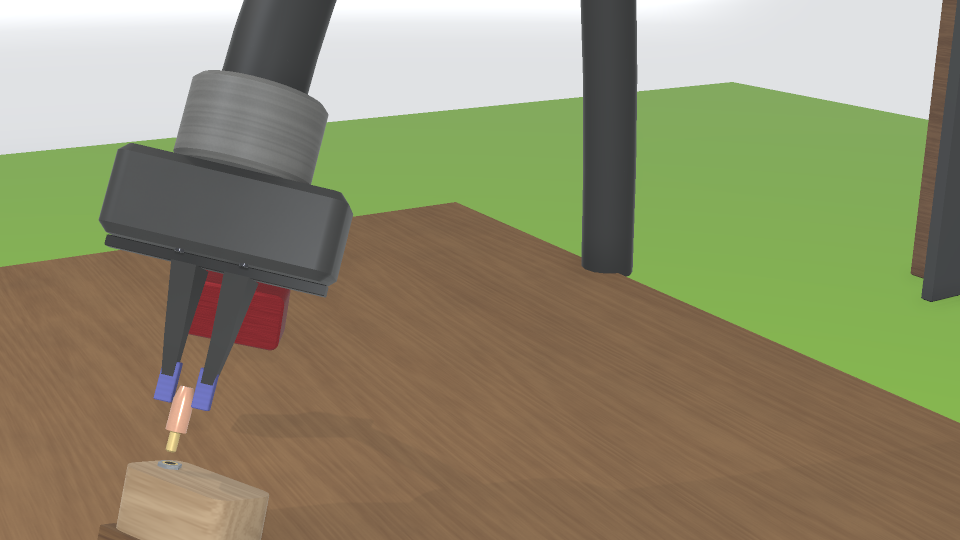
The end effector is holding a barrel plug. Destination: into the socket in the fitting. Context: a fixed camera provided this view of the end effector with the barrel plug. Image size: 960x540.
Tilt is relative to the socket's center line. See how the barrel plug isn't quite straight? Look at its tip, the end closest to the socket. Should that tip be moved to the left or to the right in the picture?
Right

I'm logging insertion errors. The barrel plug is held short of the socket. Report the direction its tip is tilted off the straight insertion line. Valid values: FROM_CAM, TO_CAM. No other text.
TO_CAM

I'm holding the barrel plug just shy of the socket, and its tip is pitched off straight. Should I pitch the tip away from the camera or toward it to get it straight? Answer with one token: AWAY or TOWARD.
AWAY

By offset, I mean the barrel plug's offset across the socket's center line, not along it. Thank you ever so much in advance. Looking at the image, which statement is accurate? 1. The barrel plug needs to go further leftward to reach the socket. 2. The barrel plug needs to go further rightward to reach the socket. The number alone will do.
2

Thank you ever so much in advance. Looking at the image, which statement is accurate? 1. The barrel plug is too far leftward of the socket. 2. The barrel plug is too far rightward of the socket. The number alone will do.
1

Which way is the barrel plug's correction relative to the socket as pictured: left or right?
Right
